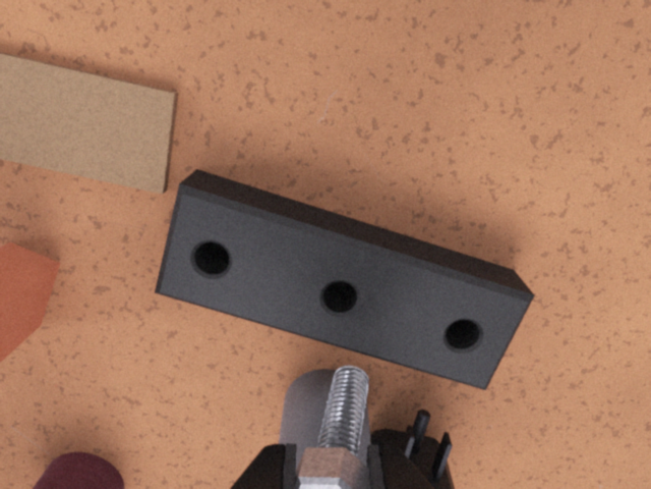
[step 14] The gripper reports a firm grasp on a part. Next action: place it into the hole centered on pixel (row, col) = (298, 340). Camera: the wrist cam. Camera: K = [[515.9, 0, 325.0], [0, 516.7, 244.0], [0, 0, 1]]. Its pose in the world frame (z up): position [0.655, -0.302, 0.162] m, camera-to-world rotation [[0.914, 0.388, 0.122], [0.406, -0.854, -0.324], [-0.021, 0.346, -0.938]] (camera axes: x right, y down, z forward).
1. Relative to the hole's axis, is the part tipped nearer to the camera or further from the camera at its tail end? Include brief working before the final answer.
If it were straight, the part would be seen about 35° from end-on
It's seen about 46° from end-on
Its tail end leans 46 - 35 = 11° further from the camera, so its tip points nearer to the camera
=> Further

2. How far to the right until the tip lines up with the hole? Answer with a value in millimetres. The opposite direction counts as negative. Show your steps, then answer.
Tip at (351, 377), hole at (340, 298)
Gap along the axis ≈ 19.5 mm
Pushed straight in, it lands at (349, 340)
Its miss has a component of 8.6 px to the right
Scale that way ≈ 3.28 px/mm
Offset = 8.6 / 3.28 = 2.6 mm
=> -2.6

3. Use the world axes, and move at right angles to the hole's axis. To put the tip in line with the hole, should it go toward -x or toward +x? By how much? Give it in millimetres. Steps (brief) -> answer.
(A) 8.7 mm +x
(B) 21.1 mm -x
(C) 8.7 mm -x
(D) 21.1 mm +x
Move to the right ≈ -2.6 mm, along [0.90, 0.44, 0.00]
Move further from the camera ≈ -14.5 mm, along [0.44, -0.90, 0.00]
x: -2.6 × 0.9 + -14.5 × 0.44 = -8.7 mm
=> C

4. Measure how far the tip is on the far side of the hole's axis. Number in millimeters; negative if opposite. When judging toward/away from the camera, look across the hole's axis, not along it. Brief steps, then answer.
Tip at (351, 377), hole at (340, 298)
Gap along the axis ≈ 19.5 mm
Pushed straight in, it lands at (349, 340)
Its miss has a component of 42.2 px further from the camera
Scale that way ≈ 2.91 px/mm
Offset = 42.2 / 2.91 = 14.5 mm
=> +14.5

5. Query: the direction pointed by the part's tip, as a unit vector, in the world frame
[0.08, 0.23, -0.97]

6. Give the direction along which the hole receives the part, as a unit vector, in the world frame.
[0.00, 0.00, -1.00]

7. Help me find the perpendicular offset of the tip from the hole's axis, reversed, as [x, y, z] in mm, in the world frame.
[-8.7, 11.8, 0.0]

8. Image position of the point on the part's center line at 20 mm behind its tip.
(339, 437)

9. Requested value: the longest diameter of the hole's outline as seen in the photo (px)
35

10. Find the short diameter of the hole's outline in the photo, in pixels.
31

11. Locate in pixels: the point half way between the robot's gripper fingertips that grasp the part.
(331, 451)

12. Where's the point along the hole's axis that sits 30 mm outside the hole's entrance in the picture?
(340, 353)

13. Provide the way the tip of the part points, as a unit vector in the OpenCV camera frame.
[0.19, -0.50, 0.84]

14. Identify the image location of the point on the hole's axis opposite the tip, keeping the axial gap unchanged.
(340, 331)
